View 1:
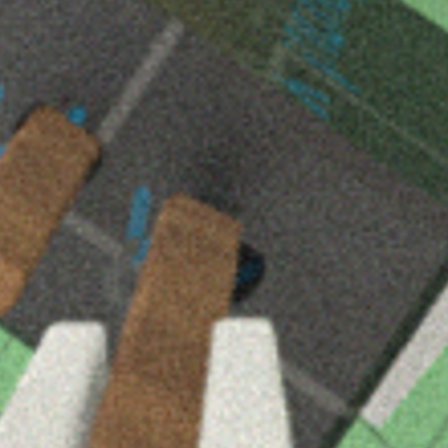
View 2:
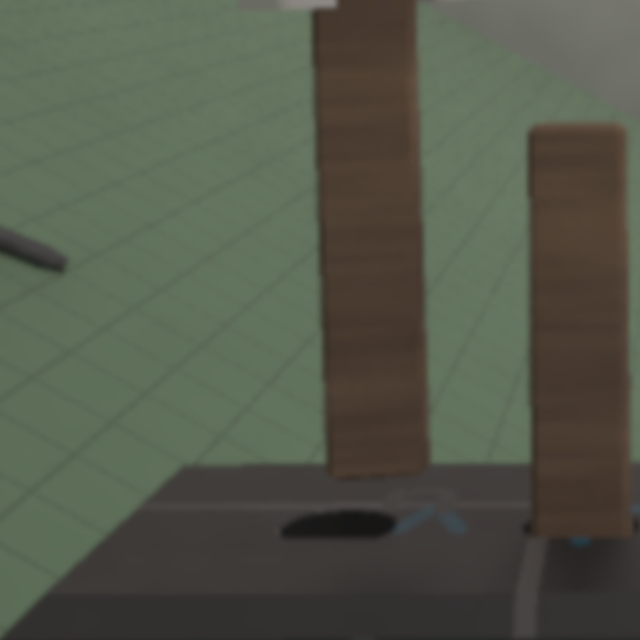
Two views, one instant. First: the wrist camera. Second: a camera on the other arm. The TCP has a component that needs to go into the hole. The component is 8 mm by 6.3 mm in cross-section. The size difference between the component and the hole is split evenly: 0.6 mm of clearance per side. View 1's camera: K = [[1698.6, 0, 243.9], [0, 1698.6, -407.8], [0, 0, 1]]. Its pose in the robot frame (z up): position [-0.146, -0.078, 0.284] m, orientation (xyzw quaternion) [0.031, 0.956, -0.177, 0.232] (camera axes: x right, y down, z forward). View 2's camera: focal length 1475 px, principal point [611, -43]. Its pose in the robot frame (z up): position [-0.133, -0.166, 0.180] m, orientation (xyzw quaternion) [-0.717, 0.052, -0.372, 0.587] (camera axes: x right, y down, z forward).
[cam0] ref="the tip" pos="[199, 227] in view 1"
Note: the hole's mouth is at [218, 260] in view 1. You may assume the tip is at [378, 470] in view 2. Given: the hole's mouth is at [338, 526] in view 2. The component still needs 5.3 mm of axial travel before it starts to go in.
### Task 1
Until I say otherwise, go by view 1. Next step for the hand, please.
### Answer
Swing the component's rear end 2° to the left and 4° further from the camera, pivoting on its tip. Roll it 8° clockwise, as seen from its rear end. Shift the component 3 mm to the right and 5 mm further from the camera. Then slide it straight in.
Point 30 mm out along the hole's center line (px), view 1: [174, 407]
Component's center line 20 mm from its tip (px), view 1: [181, 305]
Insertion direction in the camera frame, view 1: [0.10, 0.00, 0.99]
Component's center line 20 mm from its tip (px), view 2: [370, 210]
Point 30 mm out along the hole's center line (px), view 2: [338, 143]
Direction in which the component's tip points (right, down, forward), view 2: [0.03, 1.00, 0.02]
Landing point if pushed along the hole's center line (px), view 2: [378, 541]
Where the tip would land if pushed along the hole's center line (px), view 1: [206, 207]
